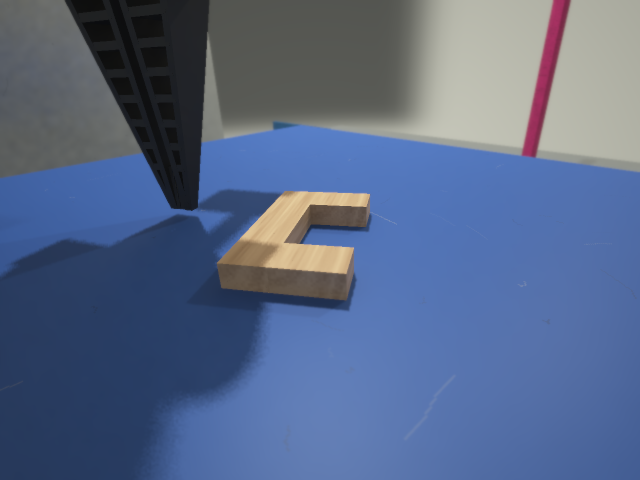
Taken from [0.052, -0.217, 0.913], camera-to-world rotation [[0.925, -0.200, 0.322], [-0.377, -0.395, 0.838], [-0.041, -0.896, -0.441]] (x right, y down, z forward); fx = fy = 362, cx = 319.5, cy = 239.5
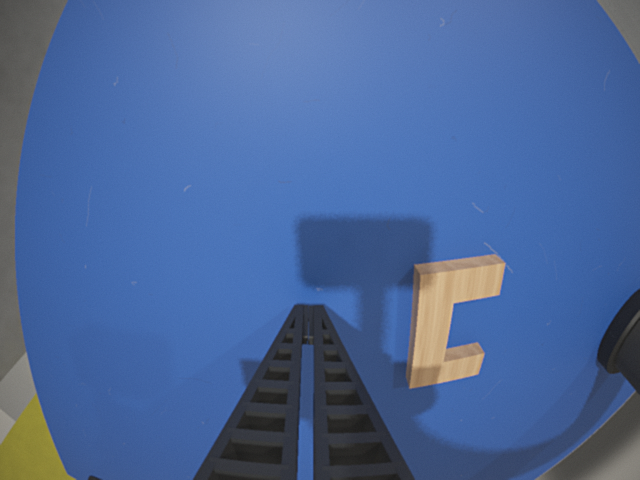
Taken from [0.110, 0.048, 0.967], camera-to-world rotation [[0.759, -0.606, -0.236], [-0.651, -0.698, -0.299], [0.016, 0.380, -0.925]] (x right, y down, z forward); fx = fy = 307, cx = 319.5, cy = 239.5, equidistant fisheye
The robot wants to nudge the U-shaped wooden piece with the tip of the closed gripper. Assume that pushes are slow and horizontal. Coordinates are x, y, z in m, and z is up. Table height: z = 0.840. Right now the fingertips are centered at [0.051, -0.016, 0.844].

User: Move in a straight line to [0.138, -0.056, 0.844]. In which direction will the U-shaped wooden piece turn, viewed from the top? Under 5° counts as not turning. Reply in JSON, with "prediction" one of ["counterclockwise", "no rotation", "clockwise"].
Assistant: {"prediction": "clockwise"}

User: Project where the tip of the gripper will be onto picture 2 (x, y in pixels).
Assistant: [491, 257]
